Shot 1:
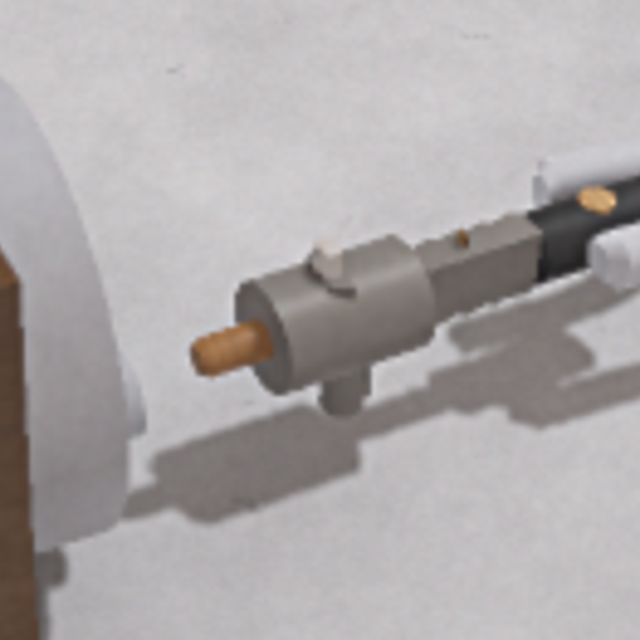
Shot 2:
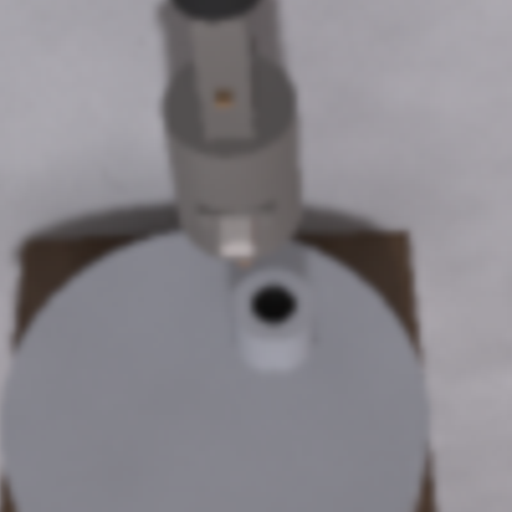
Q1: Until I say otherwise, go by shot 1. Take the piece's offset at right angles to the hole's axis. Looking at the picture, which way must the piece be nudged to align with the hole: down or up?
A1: Down

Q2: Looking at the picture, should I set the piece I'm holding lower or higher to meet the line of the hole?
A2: lower

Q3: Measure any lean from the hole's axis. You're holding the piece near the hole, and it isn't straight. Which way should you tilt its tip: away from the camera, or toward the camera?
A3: away

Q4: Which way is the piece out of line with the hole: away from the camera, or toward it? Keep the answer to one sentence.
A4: It is out of line away from the camera.

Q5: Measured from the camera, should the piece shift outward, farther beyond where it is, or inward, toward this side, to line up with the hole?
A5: Inward

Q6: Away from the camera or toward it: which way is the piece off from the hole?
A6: away

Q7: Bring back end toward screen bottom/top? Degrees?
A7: Toward screen bottom, 2°

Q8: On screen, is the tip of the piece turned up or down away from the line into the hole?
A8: down
